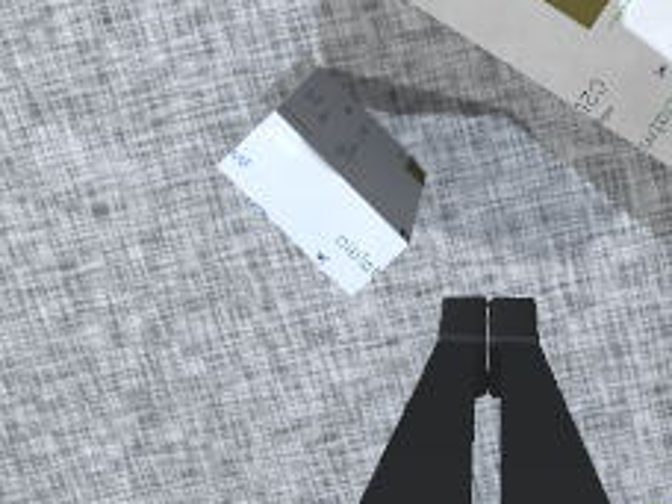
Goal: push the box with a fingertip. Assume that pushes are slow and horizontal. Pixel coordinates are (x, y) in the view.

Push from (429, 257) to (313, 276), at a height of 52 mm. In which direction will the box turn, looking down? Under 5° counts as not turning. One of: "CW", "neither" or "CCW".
CW
